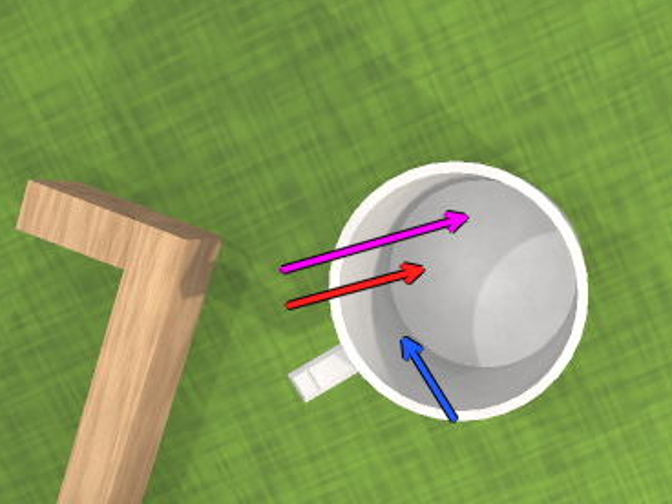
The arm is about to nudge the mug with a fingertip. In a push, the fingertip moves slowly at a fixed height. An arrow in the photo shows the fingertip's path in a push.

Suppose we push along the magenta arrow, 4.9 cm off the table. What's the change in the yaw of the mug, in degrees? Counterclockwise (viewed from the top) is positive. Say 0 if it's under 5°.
-37
